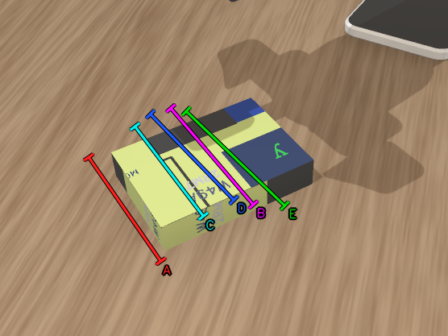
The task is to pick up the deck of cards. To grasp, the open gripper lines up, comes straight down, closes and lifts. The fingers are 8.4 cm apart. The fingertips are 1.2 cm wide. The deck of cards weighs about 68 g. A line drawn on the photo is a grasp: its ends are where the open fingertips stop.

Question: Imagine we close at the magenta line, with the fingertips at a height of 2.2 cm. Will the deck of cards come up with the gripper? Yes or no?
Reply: No
